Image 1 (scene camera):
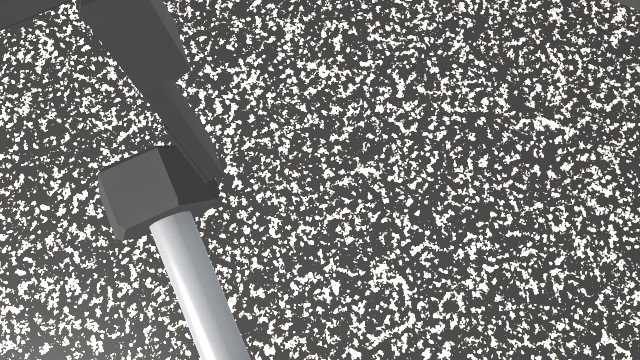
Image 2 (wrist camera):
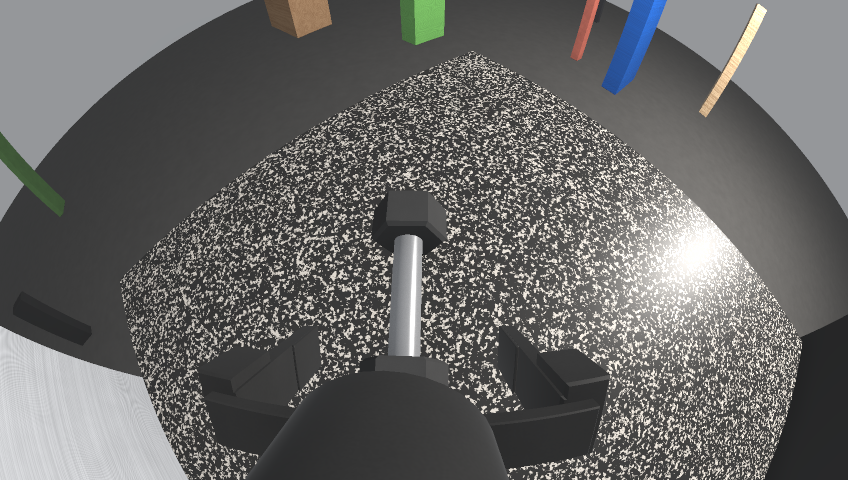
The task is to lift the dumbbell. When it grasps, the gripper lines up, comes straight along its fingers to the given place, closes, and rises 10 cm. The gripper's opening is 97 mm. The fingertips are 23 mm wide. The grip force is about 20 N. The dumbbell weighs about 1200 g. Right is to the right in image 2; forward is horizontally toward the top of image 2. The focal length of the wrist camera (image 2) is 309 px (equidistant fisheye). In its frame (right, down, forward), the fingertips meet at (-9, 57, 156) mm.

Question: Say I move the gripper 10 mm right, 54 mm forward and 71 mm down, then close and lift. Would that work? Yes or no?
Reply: Yes

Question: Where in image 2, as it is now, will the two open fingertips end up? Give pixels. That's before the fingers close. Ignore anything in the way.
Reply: (366, 295) and (486, 293)

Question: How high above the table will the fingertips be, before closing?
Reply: 26 mm

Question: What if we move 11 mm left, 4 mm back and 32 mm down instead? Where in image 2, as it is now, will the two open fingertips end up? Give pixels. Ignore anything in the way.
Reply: (319, 358) and (470, 360)

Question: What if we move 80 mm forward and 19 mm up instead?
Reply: (328, 203) and (491, 201)

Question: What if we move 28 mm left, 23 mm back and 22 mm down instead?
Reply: (287, 383) and (444, 391)

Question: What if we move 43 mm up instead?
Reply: (288, 328) and (520, 328)
